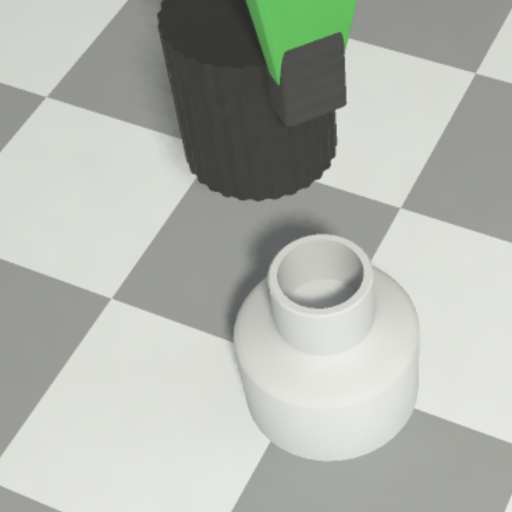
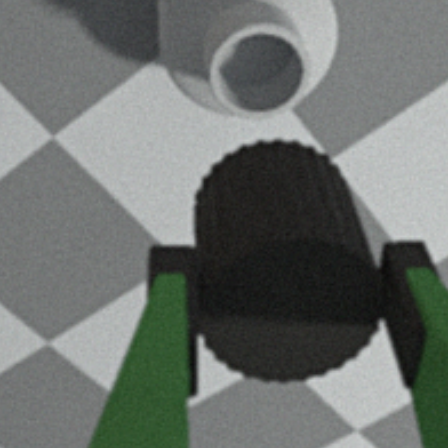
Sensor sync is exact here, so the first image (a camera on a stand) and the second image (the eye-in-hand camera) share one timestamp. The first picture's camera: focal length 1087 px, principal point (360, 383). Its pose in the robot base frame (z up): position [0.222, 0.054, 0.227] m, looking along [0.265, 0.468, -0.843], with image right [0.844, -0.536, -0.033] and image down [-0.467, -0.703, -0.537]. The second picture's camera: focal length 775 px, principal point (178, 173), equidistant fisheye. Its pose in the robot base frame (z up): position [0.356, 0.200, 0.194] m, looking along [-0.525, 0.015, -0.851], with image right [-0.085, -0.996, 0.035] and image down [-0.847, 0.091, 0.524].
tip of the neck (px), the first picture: (320, 273)
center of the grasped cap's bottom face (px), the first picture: (261, 146)
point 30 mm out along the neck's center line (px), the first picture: (310, 175)
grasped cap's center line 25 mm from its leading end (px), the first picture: (246, 31)
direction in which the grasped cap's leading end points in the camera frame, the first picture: [0.03, 0.57, 0.82]
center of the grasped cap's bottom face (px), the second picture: (272, 208)
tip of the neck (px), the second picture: (260, 73)
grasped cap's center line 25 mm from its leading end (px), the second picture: (289, 300)
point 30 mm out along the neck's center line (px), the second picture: (282, 142)
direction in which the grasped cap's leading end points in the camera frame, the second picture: [0.00, -0.50, 0.86]
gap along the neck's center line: 39.2 mm
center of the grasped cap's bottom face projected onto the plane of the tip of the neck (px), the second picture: (247, 107)
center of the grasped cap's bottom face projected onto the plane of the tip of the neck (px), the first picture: (281, 279)
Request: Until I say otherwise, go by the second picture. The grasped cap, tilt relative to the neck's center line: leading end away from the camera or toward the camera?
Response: away
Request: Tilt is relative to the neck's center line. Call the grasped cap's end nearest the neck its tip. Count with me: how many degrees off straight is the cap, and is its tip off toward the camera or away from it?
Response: 2 degrees, away from the camera.
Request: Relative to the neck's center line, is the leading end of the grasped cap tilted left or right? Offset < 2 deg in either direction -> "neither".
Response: neither
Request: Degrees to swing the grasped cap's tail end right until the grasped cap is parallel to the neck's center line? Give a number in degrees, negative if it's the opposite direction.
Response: +1
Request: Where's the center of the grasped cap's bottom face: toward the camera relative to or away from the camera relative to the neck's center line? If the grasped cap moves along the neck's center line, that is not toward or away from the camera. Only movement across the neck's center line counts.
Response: away
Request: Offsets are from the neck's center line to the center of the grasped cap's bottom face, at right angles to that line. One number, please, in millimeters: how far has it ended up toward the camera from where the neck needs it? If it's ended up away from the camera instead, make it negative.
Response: -6.8 mm
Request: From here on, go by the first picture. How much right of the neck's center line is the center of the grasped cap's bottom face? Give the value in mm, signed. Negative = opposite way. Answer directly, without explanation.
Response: -8.3
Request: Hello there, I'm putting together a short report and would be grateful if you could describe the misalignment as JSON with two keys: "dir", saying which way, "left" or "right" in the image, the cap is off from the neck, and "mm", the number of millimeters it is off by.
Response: {"dir": "left", "mm": 8.3}
